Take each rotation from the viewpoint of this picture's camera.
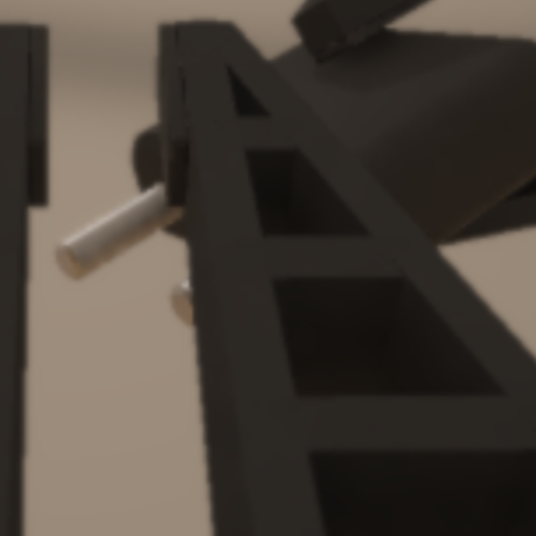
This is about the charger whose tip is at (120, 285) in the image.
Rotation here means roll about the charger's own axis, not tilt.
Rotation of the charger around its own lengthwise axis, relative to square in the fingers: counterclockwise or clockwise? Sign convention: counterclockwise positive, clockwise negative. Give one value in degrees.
-25
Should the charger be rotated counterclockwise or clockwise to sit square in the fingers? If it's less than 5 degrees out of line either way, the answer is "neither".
Counterclockwise
